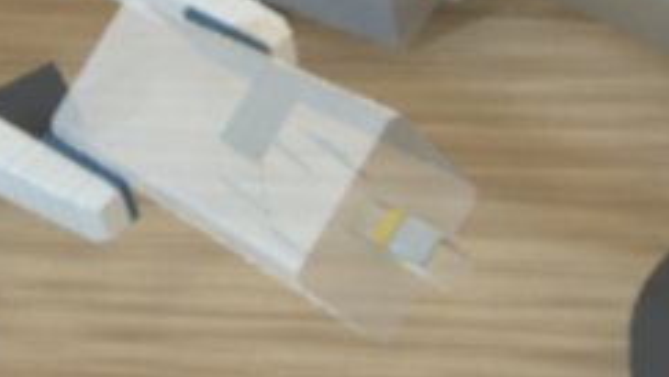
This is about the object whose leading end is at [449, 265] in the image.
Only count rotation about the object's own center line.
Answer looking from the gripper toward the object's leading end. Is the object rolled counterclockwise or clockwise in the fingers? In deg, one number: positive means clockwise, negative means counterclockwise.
24

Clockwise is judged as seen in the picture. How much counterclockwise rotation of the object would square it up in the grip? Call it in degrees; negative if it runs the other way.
-24

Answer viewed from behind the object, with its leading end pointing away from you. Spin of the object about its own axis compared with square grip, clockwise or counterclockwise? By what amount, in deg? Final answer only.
Clockwise, 24 degrees

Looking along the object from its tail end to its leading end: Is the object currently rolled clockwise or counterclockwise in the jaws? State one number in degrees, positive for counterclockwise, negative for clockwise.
-24
